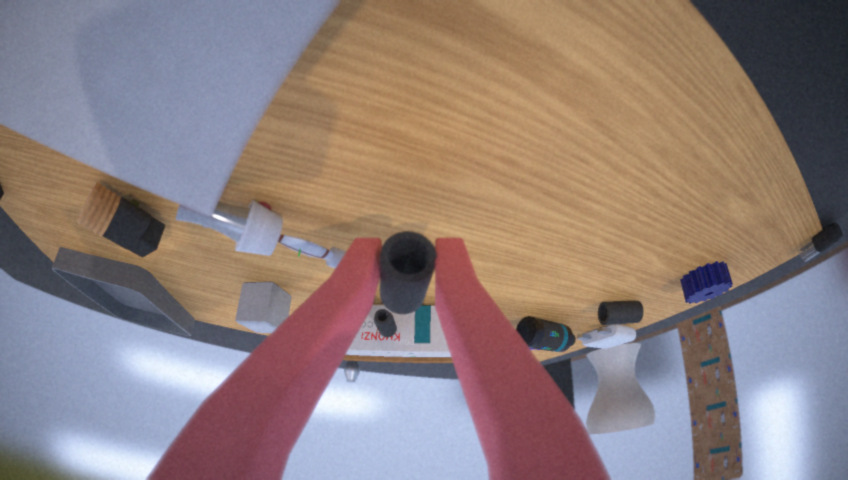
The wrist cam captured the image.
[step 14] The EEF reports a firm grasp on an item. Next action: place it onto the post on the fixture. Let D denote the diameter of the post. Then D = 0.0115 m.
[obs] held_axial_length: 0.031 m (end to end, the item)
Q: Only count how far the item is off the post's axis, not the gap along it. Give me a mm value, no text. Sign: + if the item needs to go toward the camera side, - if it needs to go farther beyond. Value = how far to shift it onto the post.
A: -15.9

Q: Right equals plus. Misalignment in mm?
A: 11.7 mm

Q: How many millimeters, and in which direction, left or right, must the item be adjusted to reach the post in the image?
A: 11.7 mm, left

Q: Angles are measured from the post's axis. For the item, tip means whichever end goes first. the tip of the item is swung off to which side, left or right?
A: left

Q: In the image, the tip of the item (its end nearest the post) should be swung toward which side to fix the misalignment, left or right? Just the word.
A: right

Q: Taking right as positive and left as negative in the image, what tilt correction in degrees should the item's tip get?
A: 7°

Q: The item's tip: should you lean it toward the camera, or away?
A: toward

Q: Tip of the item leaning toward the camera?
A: No
